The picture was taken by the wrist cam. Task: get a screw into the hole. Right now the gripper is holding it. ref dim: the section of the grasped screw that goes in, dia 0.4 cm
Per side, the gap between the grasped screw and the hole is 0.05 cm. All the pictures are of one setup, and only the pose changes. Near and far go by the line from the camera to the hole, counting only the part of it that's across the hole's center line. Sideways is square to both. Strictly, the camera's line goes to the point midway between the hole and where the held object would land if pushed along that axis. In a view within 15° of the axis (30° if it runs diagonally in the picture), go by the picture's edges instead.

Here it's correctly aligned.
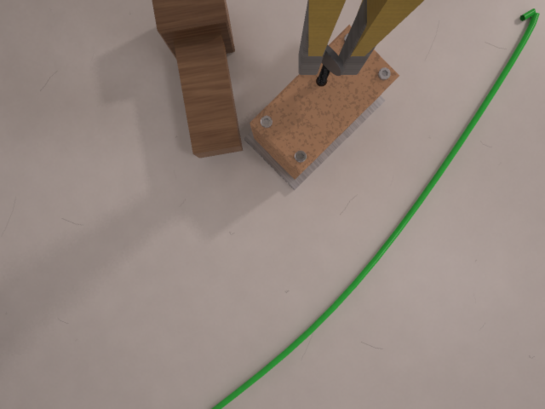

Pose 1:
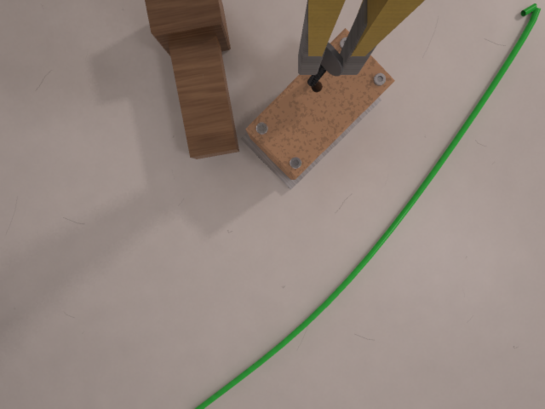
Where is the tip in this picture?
(311, 82)
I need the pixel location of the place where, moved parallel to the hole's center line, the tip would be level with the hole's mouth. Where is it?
(311, 82)
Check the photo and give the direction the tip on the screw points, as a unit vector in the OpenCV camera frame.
[-0.21, 0.05, 0.98]
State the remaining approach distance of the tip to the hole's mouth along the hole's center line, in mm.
0.6 mm

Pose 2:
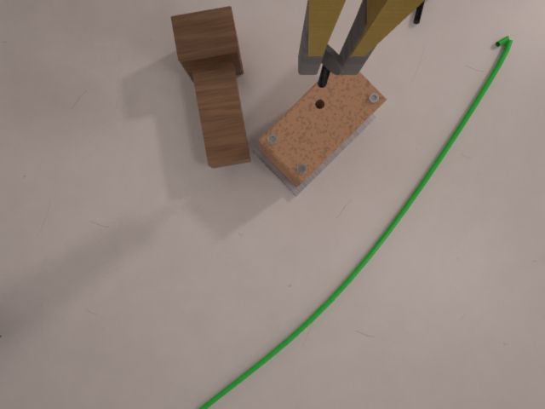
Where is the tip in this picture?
(322, 84)
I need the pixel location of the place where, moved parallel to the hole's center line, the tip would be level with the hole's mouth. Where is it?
(314, 101)
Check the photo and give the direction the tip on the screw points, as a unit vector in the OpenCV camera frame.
[0.02, 0.08, 1.00]
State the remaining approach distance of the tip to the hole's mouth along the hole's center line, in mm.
25.6 mm
